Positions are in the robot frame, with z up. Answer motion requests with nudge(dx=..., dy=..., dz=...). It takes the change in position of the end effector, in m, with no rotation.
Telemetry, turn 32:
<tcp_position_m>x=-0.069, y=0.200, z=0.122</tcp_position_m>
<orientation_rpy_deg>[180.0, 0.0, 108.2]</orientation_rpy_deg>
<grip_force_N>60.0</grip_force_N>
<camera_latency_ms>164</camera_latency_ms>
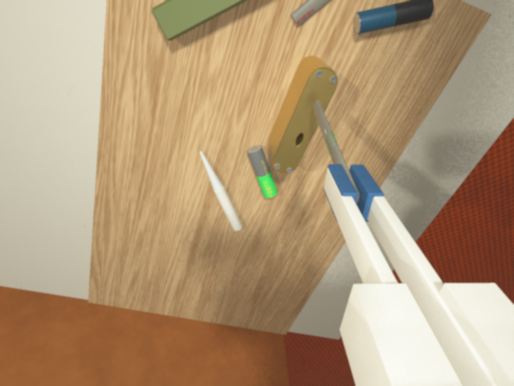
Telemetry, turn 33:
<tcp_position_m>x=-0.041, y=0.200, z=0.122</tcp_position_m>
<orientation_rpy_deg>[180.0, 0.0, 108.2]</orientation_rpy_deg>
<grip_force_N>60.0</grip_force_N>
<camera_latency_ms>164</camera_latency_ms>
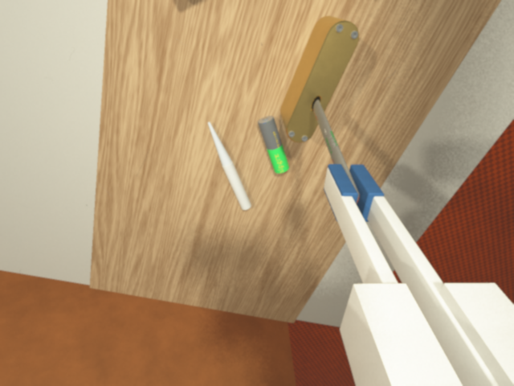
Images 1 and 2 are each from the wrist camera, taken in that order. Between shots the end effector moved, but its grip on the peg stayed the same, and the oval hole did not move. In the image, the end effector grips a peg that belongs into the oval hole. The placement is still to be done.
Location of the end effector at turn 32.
x=-0.069, y=0.200, z=0.122
